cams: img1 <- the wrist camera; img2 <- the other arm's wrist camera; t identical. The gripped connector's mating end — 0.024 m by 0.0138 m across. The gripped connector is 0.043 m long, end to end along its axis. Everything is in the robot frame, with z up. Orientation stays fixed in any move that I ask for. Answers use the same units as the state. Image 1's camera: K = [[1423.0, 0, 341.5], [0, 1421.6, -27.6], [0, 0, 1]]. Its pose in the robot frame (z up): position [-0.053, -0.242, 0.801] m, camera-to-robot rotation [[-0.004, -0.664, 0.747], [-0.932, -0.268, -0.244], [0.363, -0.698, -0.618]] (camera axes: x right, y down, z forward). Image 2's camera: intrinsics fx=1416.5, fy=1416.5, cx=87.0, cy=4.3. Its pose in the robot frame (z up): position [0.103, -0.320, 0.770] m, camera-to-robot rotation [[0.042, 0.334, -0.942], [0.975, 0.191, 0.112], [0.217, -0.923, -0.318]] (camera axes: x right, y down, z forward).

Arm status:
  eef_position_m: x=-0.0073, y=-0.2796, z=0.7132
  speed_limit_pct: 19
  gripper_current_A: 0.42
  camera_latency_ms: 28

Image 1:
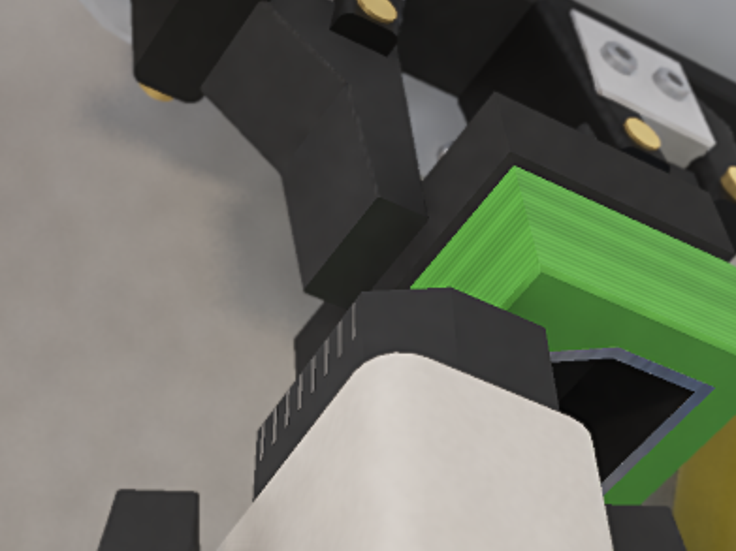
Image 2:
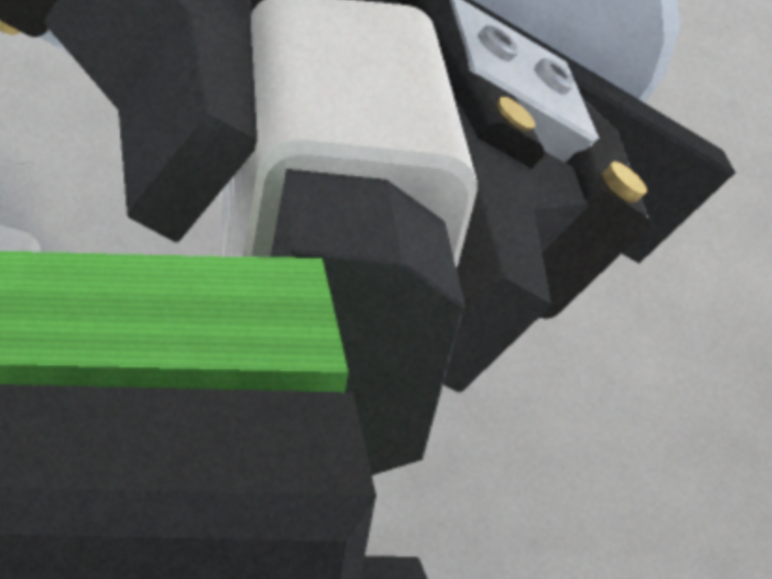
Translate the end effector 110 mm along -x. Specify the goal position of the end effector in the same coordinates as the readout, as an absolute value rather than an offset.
x=-0.1173, y=-0.2796, z=0.7132
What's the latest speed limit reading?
19%
